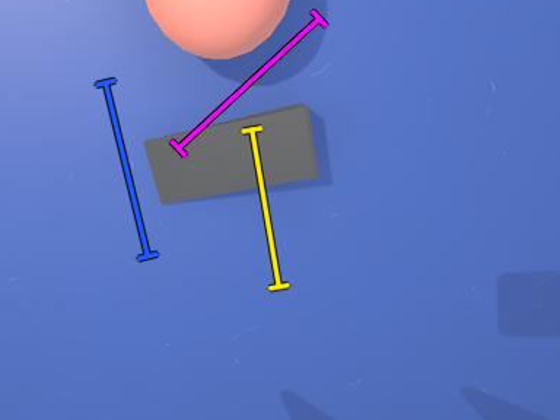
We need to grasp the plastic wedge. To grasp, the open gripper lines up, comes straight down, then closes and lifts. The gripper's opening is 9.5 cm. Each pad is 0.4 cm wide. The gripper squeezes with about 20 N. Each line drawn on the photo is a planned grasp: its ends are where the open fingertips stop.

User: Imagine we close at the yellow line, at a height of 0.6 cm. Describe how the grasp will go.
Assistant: A finger hits the plastic wedge on the way in.
